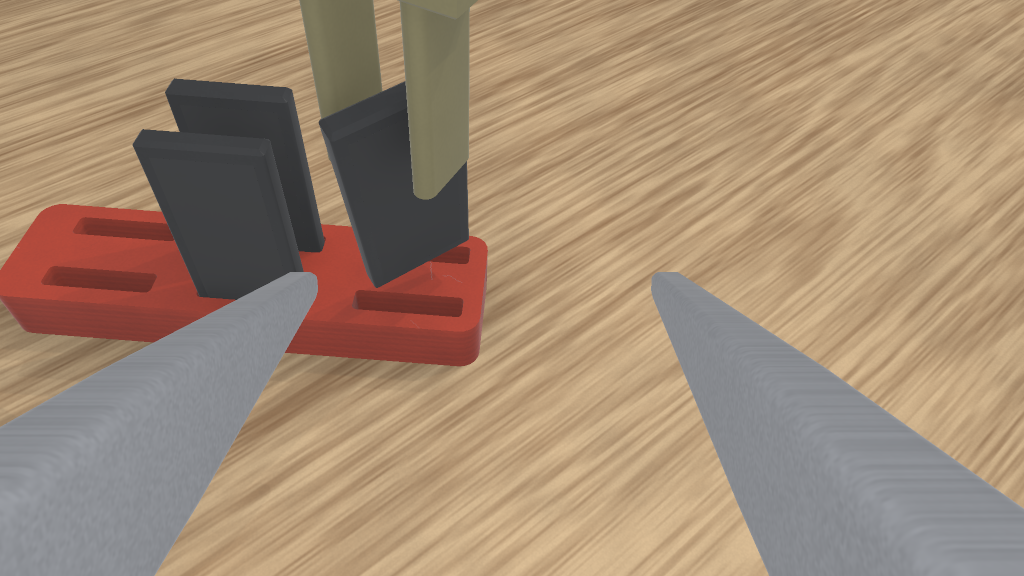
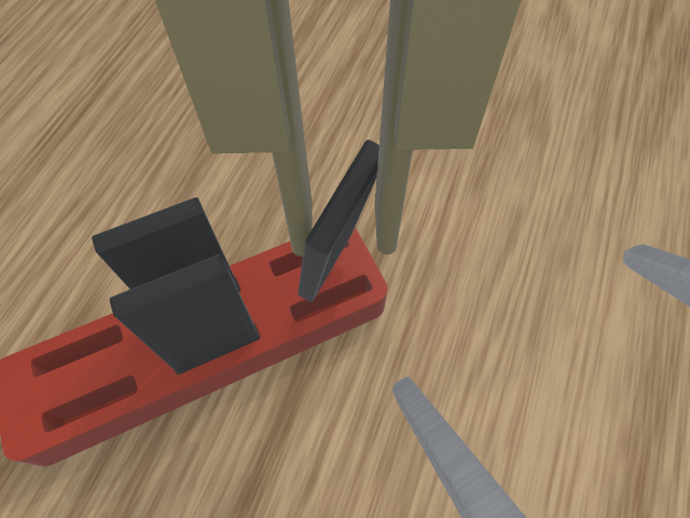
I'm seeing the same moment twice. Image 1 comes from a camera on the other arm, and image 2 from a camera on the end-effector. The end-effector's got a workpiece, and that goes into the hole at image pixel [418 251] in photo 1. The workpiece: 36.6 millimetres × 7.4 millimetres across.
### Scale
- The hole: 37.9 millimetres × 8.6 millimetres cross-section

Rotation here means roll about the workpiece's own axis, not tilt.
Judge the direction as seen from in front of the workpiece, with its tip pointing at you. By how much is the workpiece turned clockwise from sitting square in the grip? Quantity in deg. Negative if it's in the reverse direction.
-30.1
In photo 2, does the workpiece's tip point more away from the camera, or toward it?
away
